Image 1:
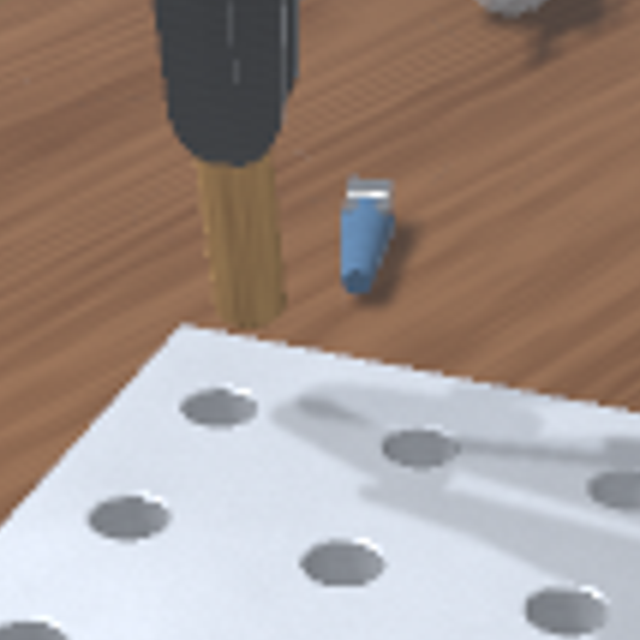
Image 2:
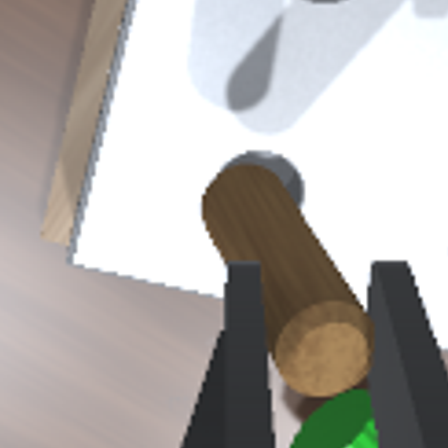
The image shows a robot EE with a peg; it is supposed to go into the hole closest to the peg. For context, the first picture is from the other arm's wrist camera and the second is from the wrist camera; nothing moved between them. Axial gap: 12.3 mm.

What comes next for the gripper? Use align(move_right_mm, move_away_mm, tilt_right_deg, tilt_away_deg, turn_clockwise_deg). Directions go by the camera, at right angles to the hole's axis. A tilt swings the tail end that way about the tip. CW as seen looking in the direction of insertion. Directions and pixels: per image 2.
align(1.9, 4.4, -12, -2, 0)
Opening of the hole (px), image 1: (220, 406)
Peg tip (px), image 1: (251, 312)
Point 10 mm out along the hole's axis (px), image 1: (215, 335)
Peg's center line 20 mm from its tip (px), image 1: (235, 175)
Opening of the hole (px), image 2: (258, 193)
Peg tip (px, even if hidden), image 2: (240, 200)
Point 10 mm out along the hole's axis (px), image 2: (261, 229)
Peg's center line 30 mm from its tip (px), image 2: (319, 336)
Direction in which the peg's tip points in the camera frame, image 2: [-0.20, -0.39, 0.90]
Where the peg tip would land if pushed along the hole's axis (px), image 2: (238, 156)
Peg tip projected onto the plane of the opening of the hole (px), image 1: (256, 399)
